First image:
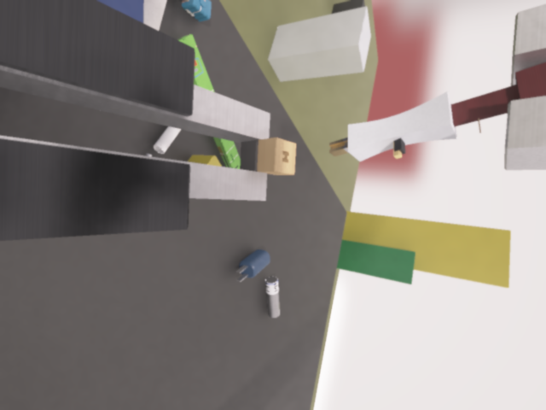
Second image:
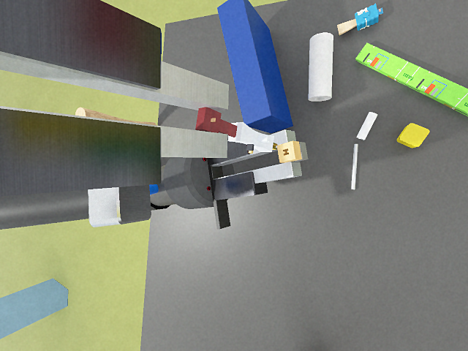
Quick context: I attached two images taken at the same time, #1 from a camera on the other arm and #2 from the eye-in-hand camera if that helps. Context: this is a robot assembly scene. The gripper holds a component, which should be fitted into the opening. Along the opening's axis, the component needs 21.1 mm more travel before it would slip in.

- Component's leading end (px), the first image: (331, 149)
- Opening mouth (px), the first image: (286, 156)
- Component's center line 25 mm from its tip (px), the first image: (394, 132)
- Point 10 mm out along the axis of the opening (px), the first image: (304, 155)
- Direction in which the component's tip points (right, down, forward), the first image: [-0.75, 0.12, 0.65]
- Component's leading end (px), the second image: (274, 147)
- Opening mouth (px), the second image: (285, 152)
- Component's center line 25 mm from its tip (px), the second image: (253, 138)
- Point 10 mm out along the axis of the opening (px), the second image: (279, 151)
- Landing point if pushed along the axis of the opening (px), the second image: (289, 148)
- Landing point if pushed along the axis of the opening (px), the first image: (290, 153)
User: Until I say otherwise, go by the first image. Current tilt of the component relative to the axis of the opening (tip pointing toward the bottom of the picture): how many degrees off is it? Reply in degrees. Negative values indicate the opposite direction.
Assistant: 10
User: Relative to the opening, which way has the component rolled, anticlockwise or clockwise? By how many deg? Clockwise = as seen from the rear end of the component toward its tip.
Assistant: Can't tell exactly from this view: somewhere between 39° clockwise and 1° anticlockwise. A closer look or another angle would help.
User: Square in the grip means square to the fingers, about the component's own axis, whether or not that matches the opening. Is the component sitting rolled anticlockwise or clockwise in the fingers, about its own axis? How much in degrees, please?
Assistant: Can't tell exactly from this view: somewhere between 31° clockwise and 8° anticlockwise. A closer look or another angle would help.
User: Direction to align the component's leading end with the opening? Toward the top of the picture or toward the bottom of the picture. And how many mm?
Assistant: 1.6 mm down
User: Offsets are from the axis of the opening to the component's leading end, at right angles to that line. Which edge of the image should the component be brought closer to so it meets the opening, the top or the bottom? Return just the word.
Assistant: bottom
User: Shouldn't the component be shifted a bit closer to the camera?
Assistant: Yes
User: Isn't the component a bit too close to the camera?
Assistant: No
